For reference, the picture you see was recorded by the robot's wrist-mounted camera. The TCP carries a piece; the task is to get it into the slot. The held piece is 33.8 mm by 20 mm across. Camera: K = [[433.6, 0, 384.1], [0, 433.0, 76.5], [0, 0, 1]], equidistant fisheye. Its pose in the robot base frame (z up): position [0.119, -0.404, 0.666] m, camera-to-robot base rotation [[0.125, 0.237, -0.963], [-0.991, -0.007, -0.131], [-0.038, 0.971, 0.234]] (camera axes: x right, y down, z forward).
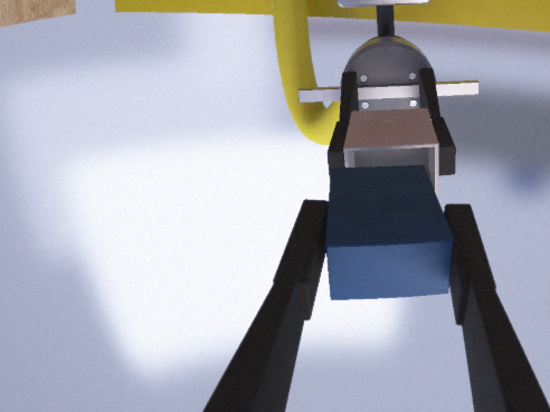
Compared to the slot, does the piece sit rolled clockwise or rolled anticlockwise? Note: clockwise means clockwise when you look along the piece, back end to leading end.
clockwise
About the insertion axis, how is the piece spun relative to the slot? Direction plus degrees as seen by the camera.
CW 3°
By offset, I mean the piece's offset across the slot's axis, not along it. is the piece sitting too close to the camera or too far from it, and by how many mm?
too close to the camera, 2 mm
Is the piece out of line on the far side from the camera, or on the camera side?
On the camera side, 2 mm.
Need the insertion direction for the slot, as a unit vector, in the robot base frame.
[-0.99, -0.12, 0.01]
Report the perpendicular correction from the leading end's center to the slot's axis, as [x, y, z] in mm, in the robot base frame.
[0.7, -5.8, 2.1]
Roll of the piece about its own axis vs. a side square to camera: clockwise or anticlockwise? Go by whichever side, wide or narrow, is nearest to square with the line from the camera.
clockwise
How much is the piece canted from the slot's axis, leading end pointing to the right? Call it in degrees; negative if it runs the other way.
-5
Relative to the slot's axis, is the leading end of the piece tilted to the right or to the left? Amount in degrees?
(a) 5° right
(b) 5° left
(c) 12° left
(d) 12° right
b
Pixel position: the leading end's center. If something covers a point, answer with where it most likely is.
[377, 190]
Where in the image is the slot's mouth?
[392, 173]
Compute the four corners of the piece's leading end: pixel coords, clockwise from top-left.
[331, 168], [422, 165], [420, 210], [334, 213]
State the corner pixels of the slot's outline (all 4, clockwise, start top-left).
[347, 150], [434, 146], [435, 193], [351, 197]
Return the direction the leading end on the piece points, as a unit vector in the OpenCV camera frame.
[-0.09, -0.23, 0.97]
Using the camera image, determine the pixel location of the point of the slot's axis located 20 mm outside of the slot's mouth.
[393, 196]
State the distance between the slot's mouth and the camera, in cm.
18.0 cm
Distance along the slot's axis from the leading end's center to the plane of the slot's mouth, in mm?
20 mm
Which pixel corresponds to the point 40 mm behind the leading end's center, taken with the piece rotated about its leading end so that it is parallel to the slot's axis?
[375, 254]
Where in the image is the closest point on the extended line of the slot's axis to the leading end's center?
[393, 195]
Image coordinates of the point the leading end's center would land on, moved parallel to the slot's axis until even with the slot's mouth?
[378, 168]
